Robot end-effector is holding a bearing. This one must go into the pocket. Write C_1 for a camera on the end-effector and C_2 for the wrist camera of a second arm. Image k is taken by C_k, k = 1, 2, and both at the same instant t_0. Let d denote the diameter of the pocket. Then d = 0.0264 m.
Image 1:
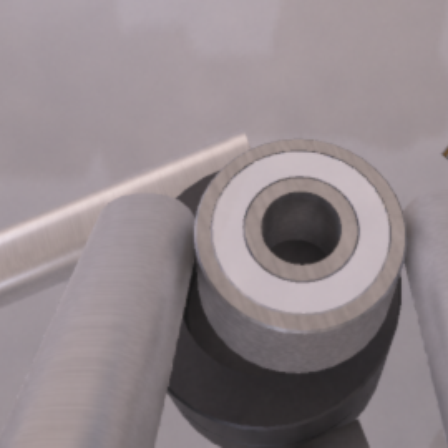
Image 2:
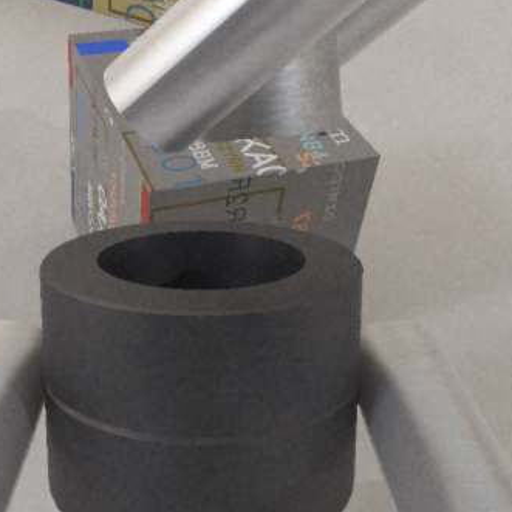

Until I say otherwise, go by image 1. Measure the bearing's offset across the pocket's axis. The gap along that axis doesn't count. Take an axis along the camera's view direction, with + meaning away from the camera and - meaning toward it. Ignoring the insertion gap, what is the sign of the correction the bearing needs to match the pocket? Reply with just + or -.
+
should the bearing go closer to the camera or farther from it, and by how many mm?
farther from the camera, 4 mm
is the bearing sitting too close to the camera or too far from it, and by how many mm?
too close to the camera, 4 mm
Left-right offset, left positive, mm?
-4 mm
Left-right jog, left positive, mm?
4 mm
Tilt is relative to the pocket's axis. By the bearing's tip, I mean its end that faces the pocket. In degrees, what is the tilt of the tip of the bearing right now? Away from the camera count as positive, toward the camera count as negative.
-6°
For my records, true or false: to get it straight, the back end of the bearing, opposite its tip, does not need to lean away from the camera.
True
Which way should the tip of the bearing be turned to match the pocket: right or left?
Right
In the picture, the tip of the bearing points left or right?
left
